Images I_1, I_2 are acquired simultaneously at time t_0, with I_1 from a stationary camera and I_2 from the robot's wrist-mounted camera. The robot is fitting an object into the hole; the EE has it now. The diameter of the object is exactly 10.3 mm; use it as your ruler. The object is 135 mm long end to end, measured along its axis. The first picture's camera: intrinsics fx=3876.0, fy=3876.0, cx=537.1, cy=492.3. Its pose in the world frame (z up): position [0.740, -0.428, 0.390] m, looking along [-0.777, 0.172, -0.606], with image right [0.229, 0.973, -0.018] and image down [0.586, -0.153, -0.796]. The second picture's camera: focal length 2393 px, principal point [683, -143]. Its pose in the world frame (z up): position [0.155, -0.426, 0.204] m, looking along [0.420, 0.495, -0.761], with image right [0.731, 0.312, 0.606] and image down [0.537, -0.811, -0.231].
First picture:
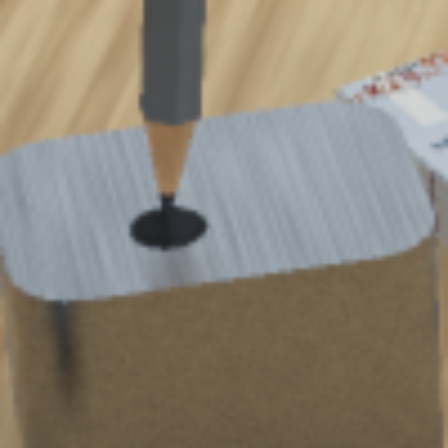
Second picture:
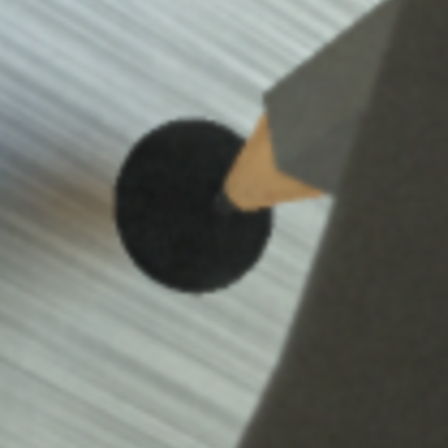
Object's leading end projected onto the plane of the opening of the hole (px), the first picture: [167, 230]
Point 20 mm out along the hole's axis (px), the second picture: [333, 168]
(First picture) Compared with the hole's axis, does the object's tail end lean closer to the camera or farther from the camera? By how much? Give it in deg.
Farther, 7.8°
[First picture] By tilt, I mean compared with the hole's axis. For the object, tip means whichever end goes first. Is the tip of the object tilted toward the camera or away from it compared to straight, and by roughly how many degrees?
Toward the camera, 7.8°
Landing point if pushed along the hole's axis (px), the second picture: [202, 211]
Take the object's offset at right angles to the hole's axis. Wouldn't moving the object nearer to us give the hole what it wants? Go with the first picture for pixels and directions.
No
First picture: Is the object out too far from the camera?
No
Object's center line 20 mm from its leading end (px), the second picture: [345, 117]
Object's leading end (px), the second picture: [220, 206]
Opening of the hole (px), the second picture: [195, 205]
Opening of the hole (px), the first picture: [168, 228]
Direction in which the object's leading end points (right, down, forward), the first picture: [-0.08, 0.87, 0.48]
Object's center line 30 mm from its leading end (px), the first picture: [172, 42]
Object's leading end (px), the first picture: [166, 215]
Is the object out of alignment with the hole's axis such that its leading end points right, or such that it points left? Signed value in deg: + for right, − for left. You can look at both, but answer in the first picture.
-6.6
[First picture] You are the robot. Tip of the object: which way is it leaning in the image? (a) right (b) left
b
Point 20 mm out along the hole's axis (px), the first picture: [158, 122]
